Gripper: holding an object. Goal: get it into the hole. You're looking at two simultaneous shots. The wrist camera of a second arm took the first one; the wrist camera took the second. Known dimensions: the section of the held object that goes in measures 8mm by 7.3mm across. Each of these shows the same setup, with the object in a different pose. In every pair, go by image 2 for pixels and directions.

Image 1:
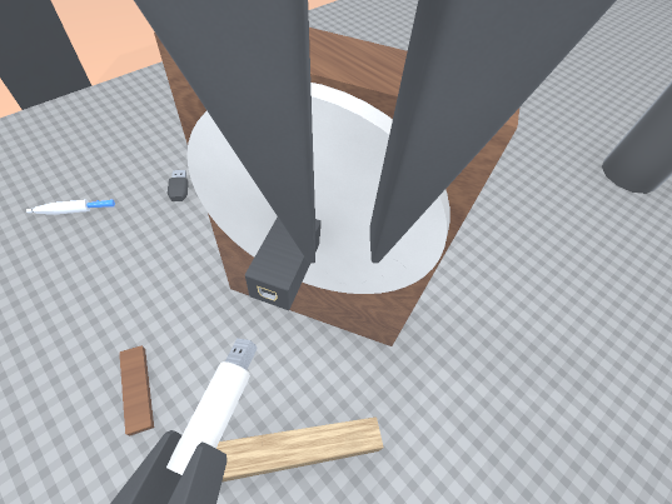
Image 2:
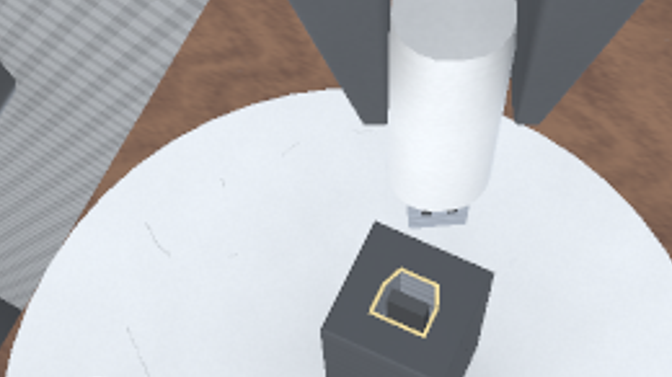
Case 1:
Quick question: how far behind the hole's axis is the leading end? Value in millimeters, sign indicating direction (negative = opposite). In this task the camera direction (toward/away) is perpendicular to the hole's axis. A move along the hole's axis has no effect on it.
7.7

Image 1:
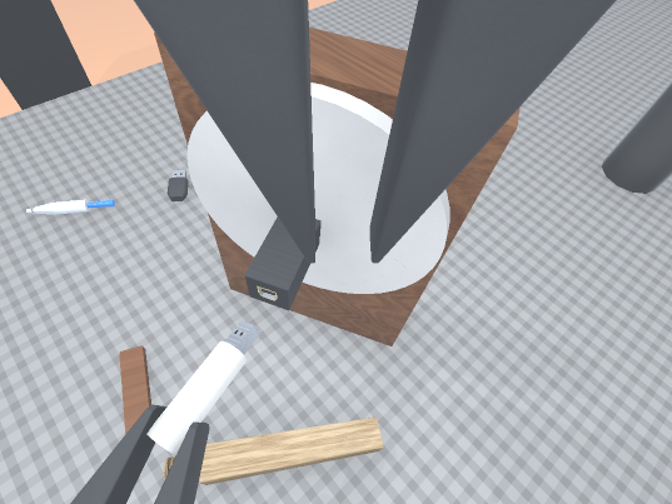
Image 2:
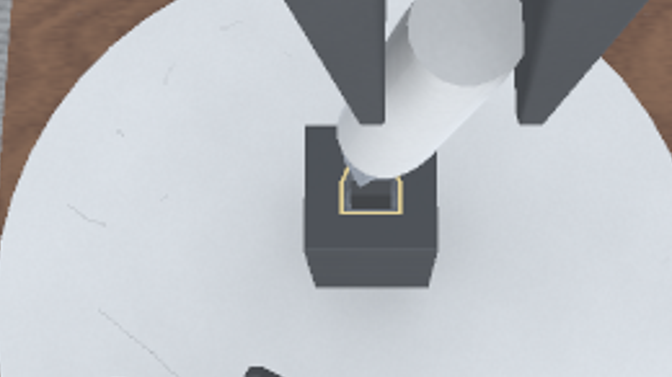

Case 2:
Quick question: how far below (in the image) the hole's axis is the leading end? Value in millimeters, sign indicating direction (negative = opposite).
-1.5

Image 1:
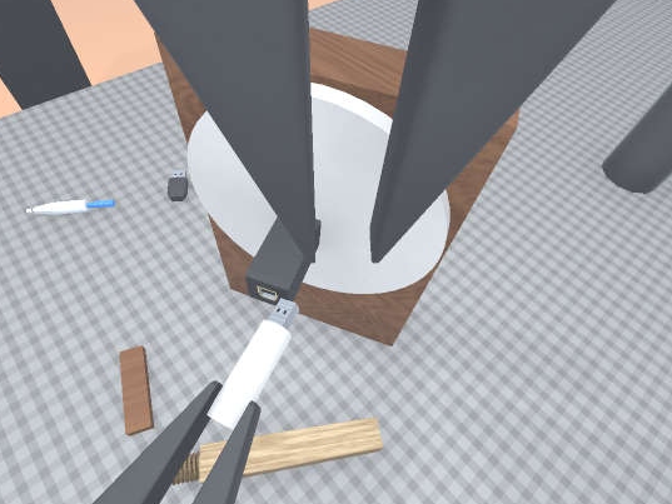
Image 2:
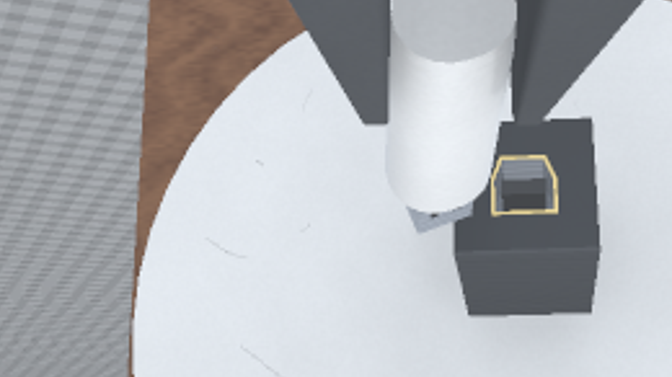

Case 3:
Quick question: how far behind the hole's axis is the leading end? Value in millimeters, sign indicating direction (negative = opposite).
-1.4

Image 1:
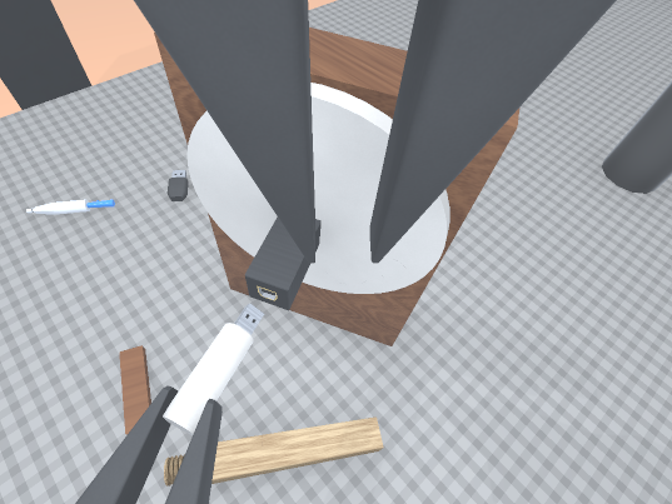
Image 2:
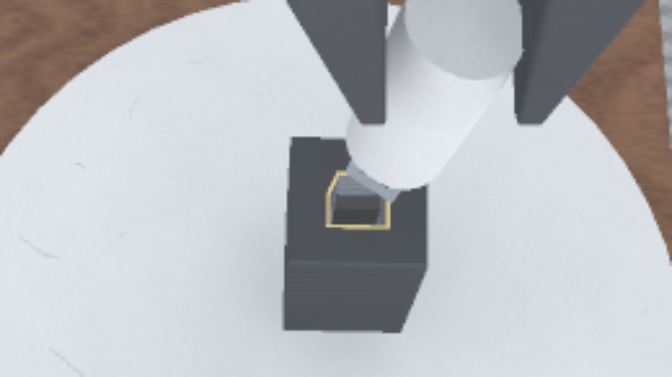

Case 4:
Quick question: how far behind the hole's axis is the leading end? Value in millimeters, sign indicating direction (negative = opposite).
2.5
